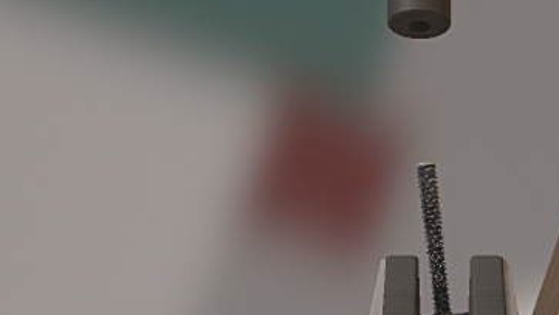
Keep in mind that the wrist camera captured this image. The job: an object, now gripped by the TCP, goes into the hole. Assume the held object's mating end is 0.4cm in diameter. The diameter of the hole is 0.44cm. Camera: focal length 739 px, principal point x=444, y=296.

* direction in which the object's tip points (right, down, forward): [-0.12, -0.99, -0.01]
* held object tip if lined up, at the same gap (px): x=418, y=157
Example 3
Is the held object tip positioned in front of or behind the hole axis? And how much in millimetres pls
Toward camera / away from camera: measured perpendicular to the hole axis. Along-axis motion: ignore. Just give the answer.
4 mm behind
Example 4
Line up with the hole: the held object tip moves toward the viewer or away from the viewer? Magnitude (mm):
4 mm toward
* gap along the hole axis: 24 mm
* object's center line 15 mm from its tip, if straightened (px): x=425, y=244
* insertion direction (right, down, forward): [0.00, -1.00, 0.08]
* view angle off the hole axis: 65°
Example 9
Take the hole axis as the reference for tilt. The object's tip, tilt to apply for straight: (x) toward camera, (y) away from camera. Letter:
y
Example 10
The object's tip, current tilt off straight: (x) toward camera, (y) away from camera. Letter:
x
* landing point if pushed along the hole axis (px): x=425, y=36
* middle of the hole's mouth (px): x=419, y=26
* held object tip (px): x=425, y=163
